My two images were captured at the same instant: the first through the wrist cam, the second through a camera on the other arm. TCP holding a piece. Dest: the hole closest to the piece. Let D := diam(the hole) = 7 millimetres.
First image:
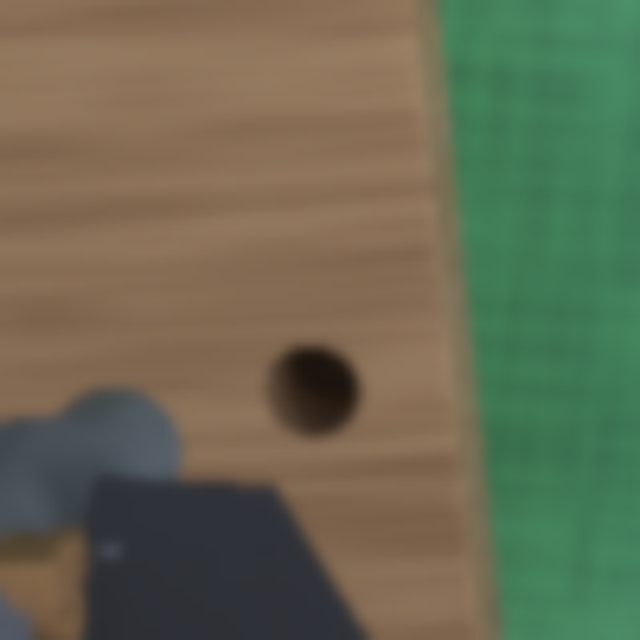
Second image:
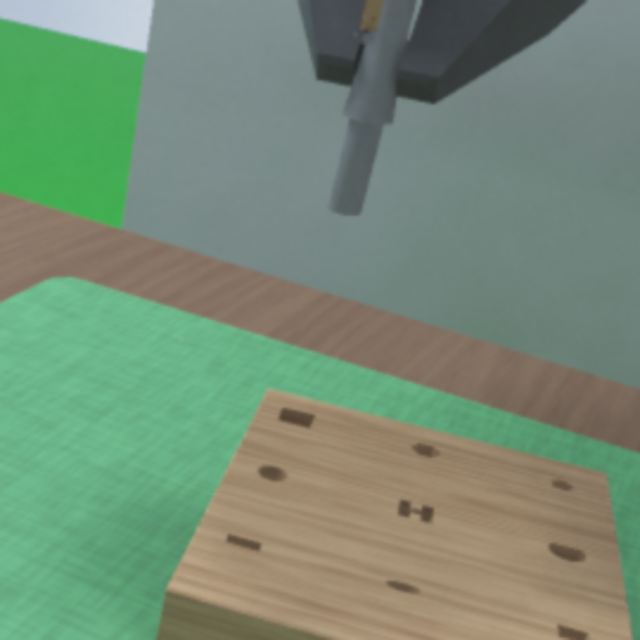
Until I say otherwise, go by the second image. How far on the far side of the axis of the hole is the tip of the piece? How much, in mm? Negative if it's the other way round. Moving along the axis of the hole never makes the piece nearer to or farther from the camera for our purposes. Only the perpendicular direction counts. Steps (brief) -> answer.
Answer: Tip at (344, 211), hole at (272, 473)
Gap along the axis ≈ 61.5 mm
Pushed straight in, it lands at (274, 490)
Its miss has a component of 16.6 px towards the camera
Scale that way ≈ 2.1 px/mm
Offset = 16.6 / 2.1 = 7.9 mm
Answer: -7.9
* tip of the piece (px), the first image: (118, 447)
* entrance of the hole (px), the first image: (312, 391)
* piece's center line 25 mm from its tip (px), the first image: (1, 566)
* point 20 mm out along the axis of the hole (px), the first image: (278, 442)
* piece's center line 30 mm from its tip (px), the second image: (387, 38)
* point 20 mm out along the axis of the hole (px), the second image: (292, 392)
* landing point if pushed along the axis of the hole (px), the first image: (275, 288)
